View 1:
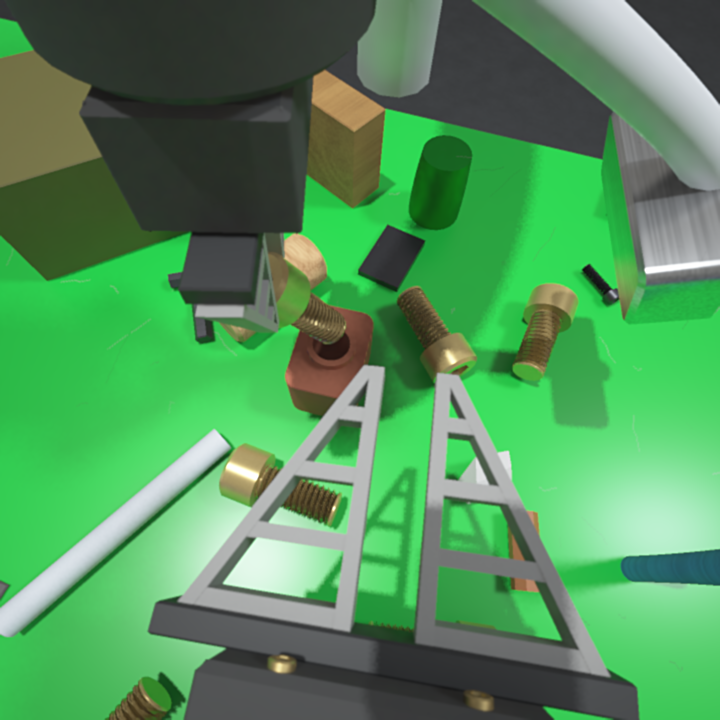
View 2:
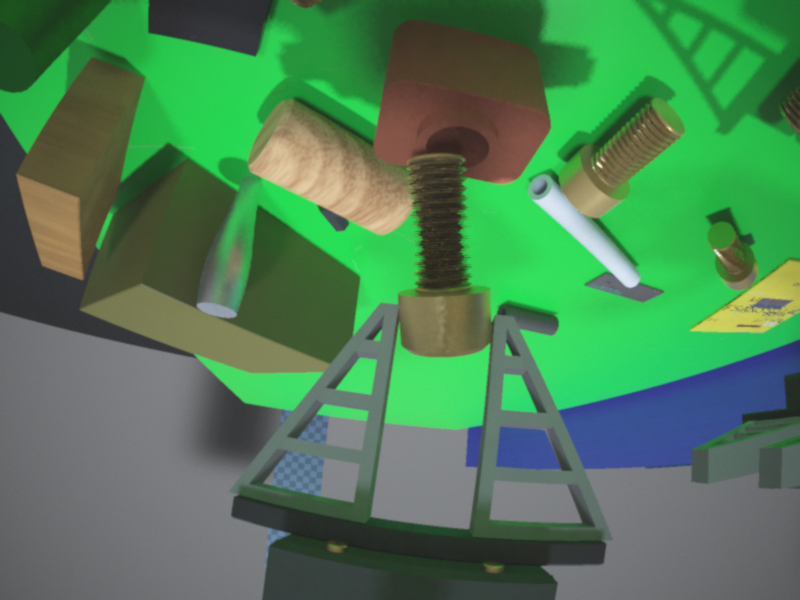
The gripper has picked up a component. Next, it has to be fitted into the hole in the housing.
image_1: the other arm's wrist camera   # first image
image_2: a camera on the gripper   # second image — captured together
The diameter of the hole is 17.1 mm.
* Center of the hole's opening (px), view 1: (331, 343)
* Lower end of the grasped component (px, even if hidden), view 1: (331, 328)
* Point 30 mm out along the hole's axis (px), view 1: (329, 309)
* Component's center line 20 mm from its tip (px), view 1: (306, 312)
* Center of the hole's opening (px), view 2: (457, 148)
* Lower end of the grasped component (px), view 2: (435, 158)
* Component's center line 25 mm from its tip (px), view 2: (441, 252)
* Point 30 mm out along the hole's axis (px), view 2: (455, 244)
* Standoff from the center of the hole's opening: 4.0 mm
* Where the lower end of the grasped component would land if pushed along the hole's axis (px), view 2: (436, 147)
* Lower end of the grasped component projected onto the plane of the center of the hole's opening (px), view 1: (331, 332)
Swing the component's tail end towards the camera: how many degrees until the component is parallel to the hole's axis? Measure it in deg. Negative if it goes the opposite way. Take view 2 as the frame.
30
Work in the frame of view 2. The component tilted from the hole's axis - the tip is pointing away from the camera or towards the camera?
Towards
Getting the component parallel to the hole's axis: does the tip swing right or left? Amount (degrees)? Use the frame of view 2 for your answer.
6° right
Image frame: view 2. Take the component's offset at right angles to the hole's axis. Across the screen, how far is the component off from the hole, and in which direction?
5.8 mm to the left
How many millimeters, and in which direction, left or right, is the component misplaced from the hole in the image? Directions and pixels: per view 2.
5.8 mm, left
